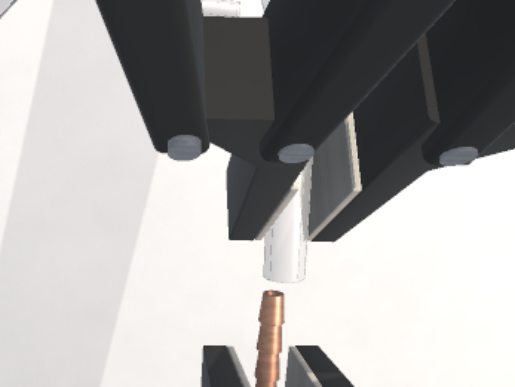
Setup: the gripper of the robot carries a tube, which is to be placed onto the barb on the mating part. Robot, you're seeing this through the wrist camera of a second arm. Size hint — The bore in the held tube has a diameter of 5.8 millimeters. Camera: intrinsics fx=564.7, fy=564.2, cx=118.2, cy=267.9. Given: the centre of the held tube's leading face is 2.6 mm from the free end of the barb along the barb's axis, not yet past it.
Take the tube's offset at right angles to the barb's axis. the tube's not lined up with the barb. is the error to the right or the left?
to the right
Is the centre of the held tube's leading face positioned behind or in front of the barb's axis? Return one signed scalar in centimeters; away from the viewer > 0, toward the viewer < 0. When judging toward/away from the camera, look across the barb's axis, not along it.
0.33
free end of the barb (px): (273, 293)
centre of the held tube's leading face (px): (283, 277)
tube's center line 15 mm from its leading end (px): (287, 207)
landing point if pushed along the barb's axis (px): (283, 289)
